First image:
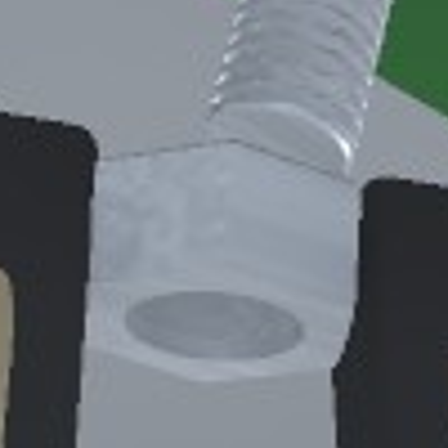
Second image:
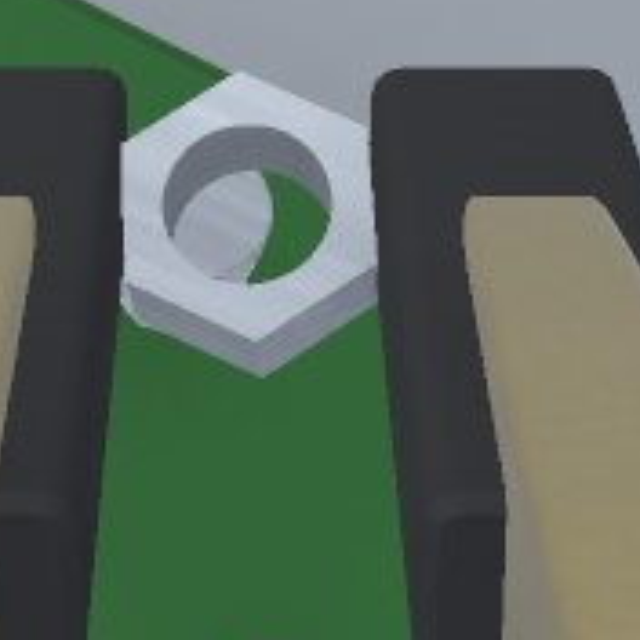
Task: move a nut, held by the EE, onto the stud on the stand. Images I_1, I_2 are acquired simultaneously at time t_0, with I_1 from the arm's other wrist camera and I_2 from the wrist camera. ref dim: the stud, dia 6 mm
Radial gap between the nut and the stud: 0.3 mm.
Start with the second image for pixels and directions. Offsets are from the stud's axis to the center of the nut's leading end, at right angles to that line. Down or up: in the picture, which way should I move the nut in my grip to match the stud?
up
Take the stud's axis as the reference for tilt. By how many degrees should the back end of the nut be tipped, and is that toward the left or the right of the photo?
10°, toward the right.
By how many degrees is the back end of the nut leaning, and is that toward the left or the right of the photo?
10°, toward the left.
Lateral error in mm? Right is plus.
1.5 mm
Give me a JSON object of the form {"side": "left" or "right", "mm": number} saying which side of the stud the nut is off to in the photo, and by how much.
{"side": "right", "mm": 1.5}
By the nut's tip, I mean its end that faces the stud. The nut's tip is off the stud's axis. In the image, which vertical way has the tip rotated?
Down
